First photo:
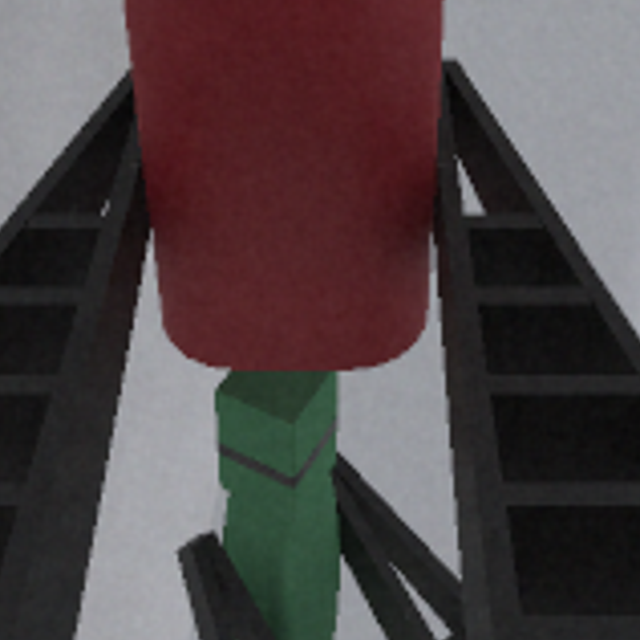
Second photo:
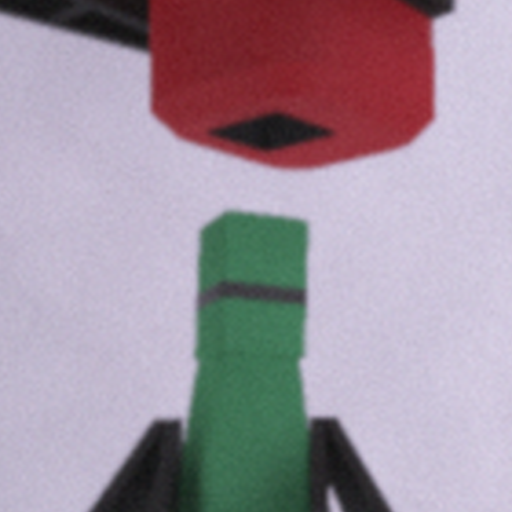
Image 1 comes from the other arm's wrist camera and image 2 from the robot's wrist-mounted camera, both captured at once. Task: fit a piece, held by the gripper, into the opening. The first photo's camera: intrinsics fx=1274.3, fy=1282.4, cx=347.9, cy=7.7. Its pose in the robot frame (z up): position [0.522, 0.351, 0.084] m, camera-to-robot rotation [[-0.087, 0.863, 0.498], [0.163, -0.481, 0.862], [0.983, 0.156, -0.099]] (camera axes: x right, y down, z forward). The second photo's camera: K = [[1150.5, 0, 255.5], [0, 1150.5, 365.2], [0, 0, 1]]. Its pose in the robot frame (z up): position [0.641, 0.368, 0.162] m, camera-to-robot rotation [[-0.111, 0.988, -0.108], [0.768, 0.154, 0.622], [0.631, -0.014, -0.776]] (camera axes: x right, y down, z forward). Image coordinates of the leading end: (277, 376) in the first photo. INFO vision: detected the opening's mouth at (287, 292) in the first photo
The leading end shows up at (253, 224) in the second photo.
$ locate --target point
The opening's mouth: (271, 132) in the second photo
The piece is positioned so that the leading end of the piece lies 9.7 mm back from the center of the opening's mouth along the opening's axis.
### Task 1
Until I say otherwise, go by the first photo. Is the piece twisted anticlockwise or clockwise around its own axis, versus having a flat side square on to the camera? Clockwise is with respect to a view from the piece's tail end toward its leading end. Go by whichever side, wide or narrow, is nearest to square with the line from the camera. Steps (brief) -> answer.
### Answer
Across its leading end, its midline runs from (239, 359) to (315, 393)
Square to the camera, that would run from (232, 377) to (321, 374)
So it's rolled about 32° anticlockwise
So: Anticlockwise

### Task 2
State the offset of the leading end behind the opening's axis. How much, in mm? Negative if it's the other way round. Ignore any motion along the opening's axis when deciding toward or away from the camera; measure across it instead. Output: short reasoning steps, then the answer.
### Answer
The first photo: leading end at (277, 376), opening at (287, 292)
The second photo: leading end at (253, 224), opening at (271, 132)
Let g be the gap along the axis, d the offset away from the first photo's camera, and s the offset to the right in the first photo
s ≈ -1.4 mm
In the first photo it looks 7.7 mm out along the axis: 0.68 g - 0.74 d - 0.01 s = 7.7
In the second photo it looks 9.2 mm out along the axis: 0.95 g + 0.24 d - 0.17 s = 9.2
Solving: g = 9.8 mm, d = -1.4 mm
So: -1.4

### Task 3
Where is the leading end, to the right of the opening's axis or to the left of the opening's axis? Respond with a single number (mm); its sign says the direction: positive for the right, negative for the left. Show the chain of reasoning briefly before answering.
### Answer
Leading end at (277, 376), opening at (287, 292)
Gap along the axis ≈ 9.7 mm
Pushed straight in, it lands at (273, 306)
Its miss has a component of 14.8 px to the left
Scale that way ≈ 10.83 px/mm
Offset = 14.8 / 10.83 = 1.4 mm
So: -1.4

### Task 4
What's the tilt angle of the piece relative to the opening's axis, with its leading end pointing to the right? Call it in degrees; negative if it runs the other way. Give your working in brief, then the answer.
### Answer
Leading end at (277, 376)
30 mm back along its center line: (280, 568)
If it were straight, that would be at (285, 556)
The difference has a component of 5.4 px to the left
At about 9.17 px/mm, that's 5.4 / 9.17 = 0.6 mm
Its tail end leans asin(0.6 / 30) = 1° that way, so its leading end points to the right
So: 1

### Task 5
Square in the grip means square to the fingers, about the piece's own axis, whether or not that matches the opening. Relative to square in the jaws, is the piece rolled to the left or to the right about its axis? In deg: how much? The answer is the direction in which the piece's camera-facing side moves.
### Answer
Right, 22°

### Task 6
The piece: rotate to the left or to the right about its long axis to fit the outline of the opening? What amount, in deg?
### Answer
Right, 28°

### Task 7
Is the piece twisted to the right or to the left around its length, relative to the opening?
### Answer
Left

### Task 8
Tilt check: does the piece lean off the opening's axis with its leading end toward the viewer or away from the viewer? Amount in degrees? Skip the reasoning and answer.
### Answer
Away, 3°
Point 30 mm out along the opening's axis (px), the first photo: (295, 489)
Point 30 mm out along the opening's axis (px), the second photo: (275, 421)
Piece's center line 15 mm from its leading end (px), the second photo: (248, 368)
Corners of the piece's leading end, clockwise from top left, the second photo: (200, 228), (227, 209), (307, 219), (276, 237)
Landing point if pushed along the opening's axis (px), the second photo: (252, 131)

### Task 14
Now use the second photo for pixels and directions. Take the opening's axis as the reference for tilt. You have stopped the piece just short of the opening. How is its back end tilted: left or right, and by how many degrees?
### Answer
Left, 2°
